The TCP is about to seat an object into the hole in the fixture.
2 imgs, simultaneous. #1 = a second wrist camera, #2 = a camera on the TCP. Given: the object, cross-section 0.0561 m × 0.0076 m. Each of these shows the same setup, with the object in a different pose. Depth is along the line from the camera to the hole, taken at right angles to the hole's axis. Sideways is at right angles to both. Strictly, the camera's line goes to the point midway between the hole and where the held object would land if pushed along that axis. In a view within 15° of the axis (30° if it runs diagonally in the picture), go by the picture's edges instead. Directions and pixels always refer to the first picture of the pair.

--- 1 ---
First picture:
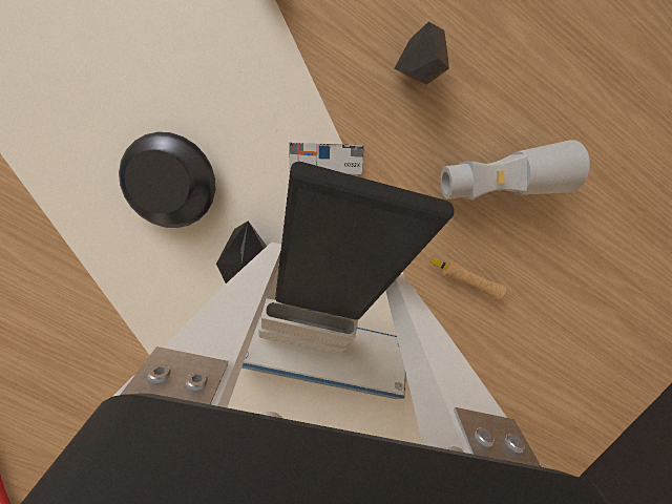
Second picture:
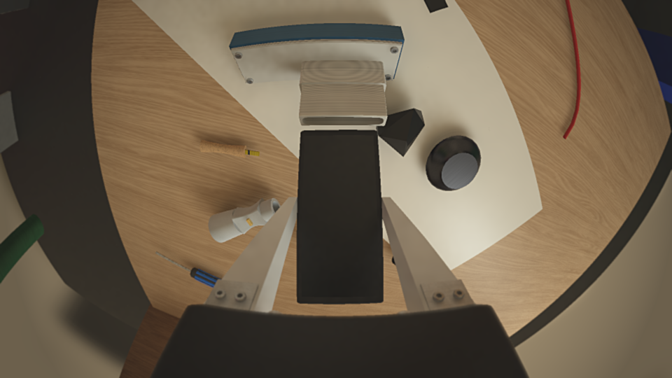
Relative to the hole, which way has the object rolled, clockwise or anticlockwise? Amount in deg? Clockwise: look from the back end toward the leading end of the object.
0.0°

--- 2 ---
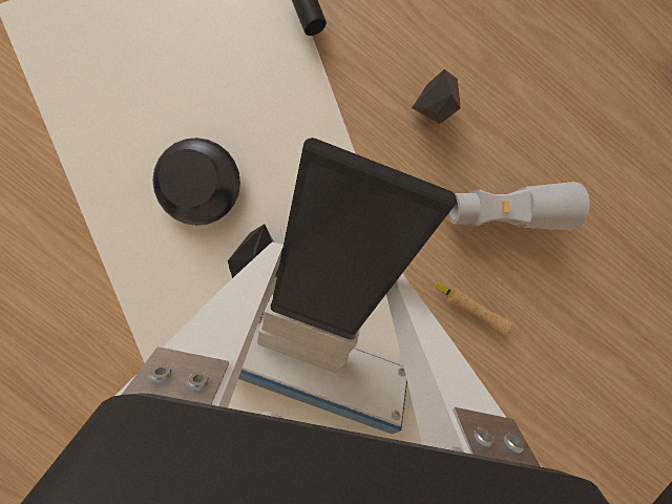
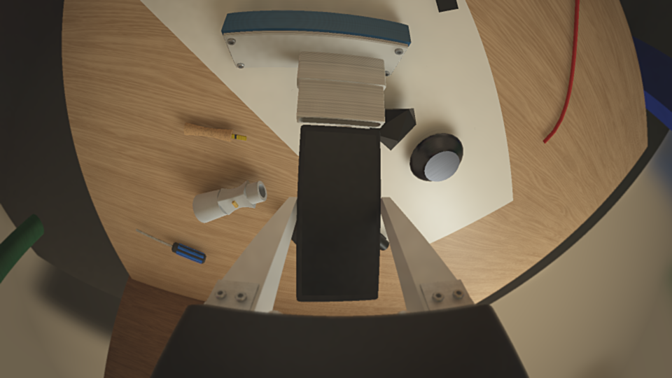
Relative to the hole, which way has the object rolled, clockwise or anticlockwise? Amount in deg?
0.0°

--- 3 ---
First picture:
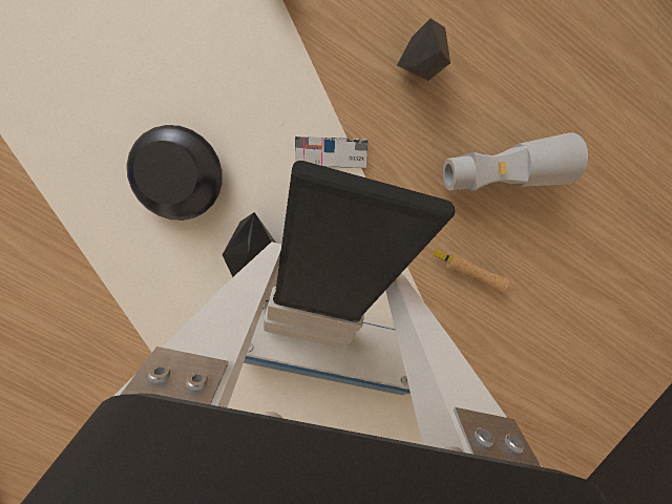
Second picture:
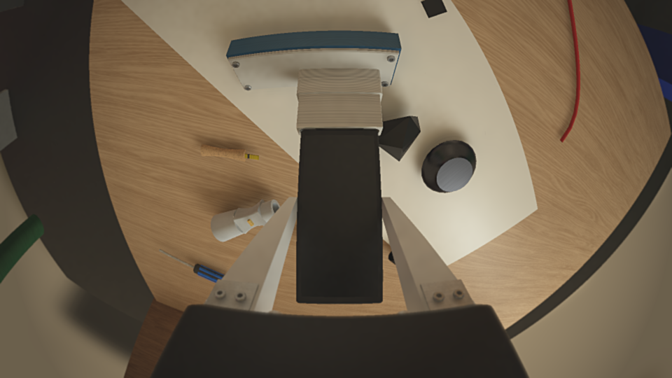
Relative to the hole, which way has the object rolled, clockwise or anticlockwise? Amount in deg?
0.0°
